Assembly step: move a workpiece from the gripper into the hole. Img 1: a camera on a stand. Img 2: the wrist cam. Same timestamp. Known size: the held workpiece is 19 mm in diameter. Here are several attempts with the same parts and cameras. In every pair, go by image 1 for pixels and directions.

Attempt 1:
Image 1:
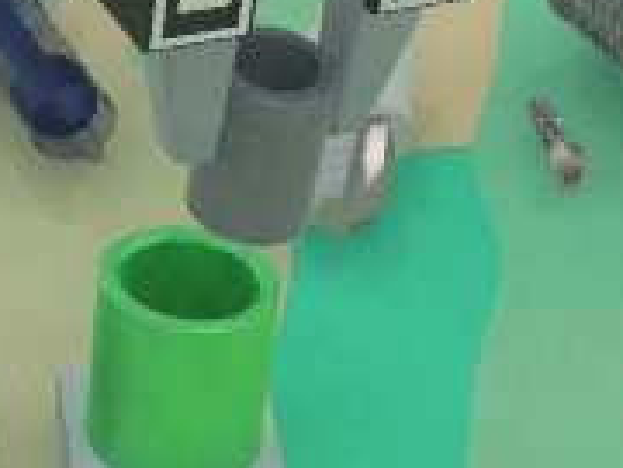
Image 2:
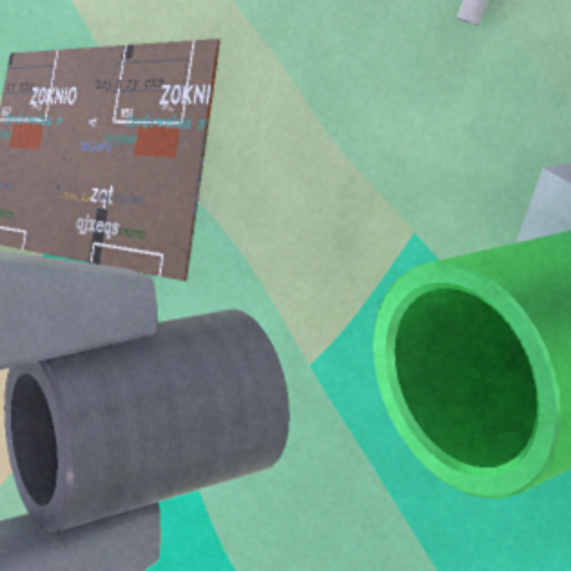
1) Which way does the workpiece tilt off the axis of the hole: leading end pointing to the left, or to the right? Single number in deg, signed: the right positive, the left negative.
-3

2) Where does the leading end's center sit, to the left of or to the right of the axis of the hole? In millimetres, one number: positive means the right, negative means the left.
+7.5

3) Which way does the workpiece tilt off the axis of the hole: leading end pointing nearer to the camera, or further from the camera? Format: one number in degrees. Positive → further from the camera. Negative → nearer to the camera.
+5

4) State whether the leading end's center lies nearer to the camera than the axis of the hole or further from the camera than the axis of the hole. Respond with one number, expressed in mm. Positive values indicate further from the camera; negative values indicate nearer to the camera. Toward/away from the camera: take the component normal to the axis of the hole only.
-11.5
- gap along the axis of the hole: 23.2 mm

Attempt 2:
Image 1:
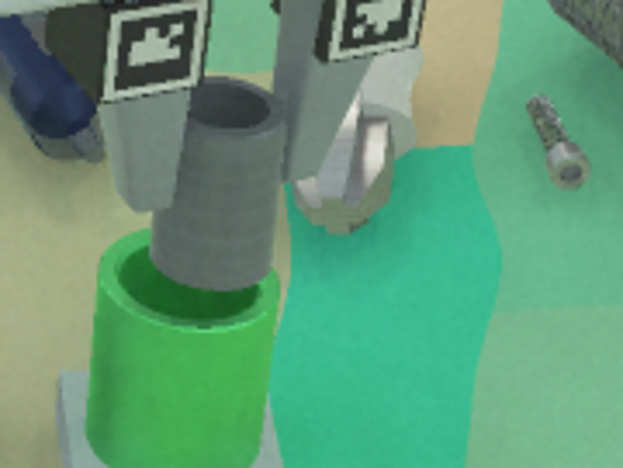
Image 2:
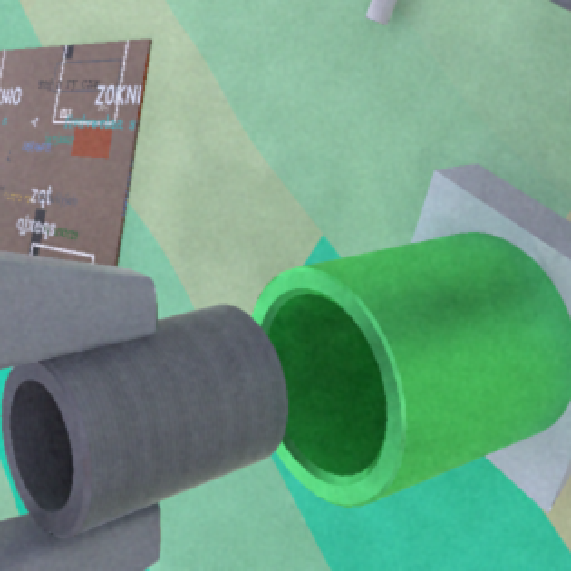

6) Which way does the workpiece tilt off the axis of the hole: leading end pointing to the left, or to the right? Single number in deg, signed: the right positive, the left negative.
+1

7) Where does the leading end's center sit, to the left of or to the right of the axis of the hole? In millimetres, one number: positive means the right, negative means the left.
+2.9

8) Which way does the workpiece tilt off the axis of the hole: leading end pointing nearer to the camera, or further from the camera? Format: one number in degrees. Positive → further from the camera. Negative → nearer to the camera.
-3

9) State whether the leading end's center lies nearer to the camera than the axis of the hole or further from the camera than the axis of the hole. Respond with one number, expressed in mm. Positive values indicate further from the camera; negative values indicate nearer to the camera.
-5.3
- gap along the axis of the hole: 8.1 mm

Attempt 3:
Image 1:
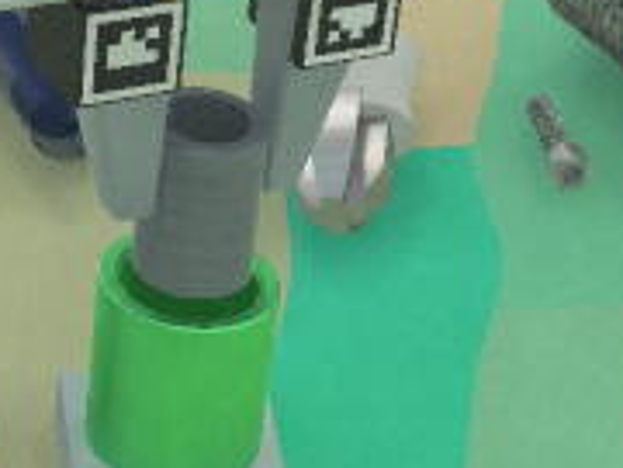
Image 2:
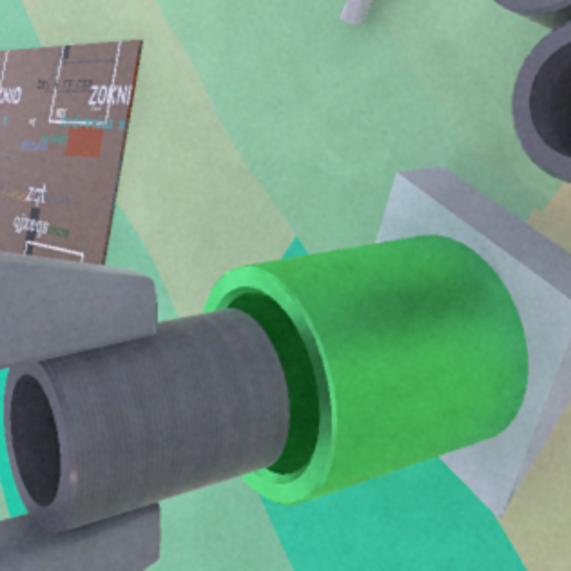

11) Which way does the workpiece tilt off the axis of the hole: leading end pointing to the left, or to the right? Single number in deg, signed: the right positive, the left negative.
0

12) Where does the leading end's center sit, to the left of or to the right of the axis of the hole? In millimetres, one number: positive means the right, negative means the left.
0.0

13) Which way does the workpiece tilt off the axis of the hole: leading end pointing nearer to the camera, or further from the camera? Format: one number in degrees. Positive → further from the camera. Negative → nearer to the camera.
0

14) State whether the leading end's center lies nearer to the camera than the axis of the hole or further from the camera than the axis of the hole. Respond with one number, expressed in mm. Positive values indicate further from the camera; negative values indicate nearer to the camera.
0.0
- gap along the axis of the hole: 2.6 mm

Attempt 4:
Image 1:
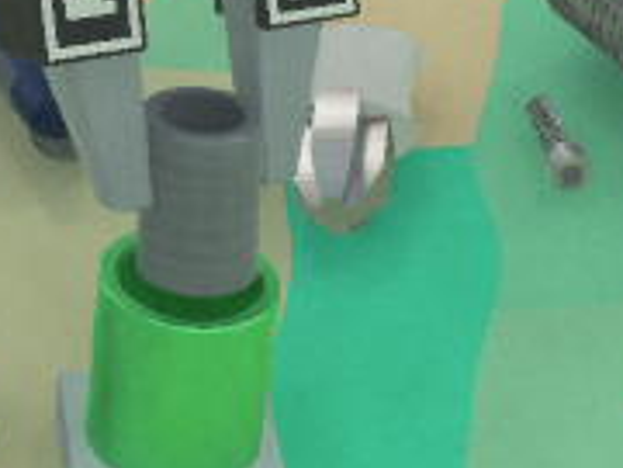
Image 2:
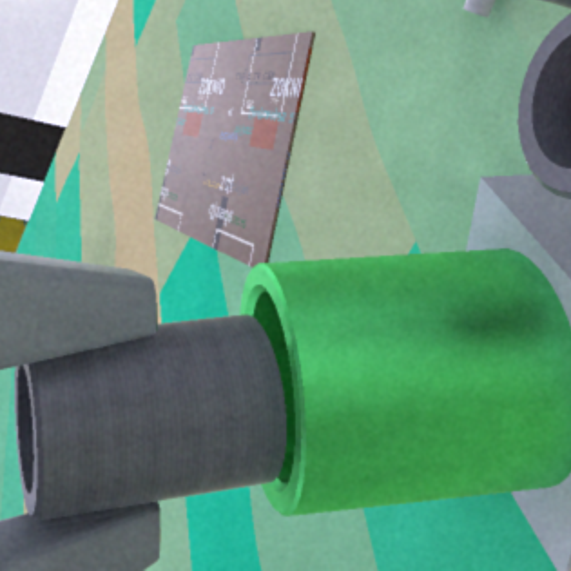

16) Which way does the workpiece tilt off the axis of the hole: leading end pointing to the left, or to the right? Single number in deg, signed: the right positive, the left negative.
+4

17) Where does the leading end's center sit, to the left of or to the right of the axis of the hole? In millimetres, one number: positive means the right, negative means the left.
+0.9

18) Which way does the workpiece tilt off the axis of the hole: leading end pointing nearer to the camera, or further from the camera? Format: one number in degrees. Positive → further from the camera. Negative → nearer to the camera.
-6

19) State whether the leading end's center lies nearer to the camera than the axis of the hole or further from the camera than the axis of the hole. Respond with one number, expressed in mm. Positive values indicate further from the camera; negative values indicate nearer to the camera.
+0.8
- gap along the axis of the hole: 1.5 mm

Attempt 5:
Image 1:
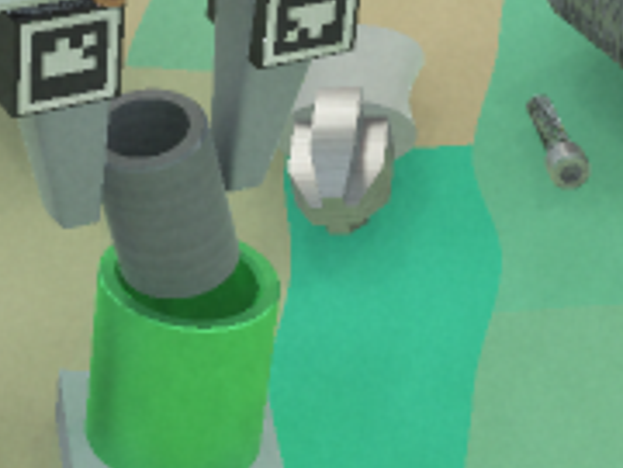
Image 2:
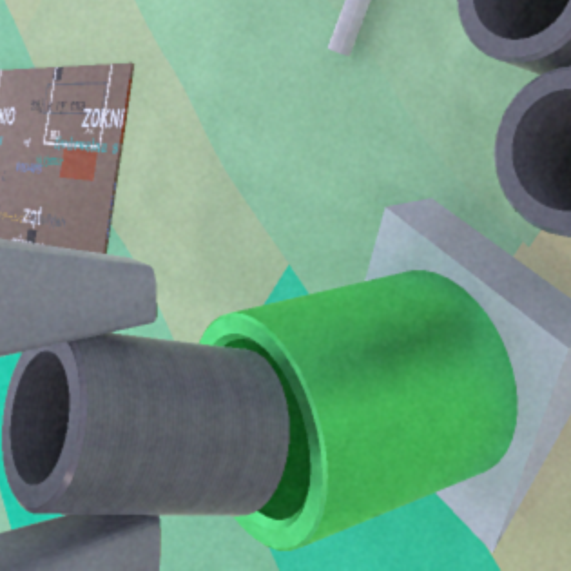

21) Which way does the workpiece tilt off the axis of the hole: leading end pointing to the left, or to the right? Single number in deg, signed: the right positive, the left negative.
+15

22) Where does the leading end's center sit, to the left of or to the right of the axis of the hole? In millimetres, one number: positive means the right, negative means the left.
-1.9

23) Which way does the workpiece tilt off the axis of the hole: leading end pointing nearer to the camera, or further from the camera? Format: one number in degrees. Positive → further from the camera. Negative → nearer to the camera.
+9

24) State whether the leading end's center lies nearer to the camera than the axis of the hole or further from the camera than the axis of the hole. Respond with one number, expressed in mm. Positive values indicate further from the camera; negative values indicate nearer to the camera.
+0.7
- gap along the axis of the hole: 3.0 mm
